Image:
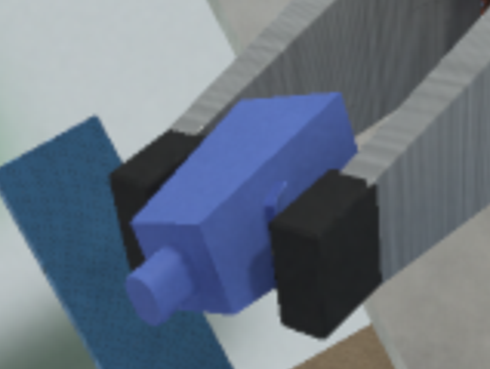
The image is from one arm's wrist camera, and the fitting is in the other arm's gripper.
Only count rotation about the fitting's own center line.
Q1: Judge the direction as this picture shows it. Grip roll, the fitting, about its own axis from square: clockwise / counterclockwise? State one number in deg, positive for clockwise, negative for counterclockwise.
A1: -15

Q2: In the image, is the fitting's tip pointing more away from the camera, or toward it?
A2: toward

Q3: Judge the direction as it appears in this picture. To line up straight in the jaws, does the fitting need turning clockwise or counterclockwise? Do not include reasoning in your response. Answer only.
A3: clockwise

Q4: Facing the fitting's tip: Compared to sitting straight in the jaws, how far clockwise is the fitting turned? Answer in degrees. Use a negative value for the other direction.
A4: -15
